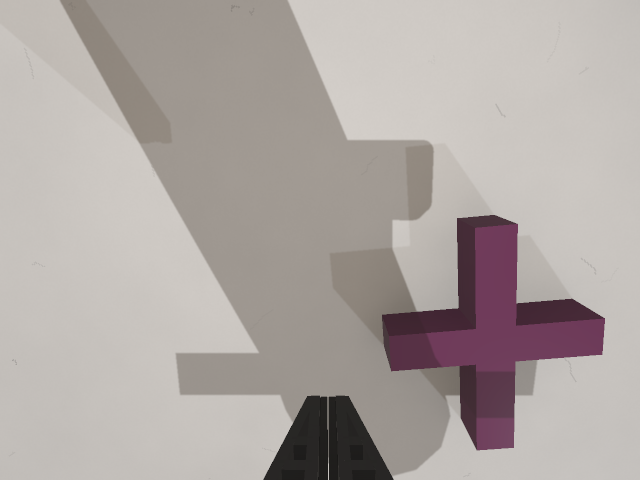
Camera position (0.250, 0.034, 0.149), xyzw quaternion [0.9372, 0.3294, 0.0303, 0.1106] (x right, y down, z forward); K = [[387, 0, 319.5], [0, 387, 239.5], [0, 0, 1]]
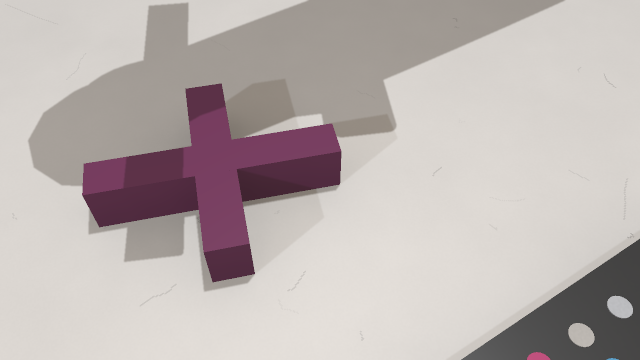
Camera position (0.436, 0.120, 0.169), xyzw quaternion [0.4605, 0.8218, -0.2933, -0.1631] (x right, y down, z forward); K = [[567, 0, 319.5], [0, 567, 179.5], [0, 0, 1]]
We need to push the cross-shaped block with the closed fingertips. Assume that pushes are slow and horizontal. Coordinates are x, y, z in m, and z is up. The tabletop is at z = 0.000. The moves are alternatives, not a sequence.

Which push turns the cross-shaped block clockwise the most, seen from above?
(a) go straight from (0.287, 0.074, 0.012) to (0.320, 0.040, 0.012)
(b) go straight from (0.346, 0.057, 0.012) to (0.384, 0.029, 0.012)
(b)

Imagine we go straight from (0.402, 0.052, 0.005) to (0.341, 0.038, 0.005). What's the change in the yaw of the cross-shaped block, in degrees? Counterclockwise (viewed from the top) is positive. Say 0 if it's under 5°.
27

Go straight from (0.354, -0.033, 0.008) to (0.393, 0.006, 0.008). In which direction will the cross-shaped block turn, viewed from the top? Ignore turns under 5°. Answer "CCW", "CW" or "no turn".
CCW

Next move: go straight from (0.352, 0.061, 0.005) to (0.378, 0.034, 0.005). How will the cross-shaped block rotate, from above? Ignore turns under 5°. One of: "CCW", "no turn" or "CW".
CW

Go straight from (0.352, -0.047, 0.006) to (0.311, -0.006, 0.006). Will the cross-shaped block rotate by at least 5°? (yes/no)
yes

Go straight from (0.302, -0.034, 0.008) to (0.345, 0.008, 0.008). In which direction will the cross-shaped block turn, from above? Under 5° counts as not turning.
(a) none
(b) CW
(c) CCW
c

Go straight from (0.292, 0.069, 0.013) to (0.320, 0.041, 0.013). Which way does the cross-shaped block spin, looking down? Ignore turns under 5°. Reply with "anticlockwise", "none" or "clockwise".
none

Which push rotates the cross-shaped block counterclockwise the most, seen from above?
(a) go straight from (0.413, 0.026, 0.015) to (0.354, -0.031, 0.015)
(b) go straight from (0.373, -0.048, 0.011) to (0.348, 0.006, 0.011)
(b)

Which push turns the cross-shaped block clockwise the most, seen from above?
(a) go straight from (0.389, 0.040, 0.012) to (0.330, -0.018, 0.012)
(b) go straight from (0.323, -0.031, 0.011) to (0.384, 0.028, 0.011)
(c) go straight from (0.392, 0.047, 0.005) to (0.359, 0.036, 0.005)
(a)
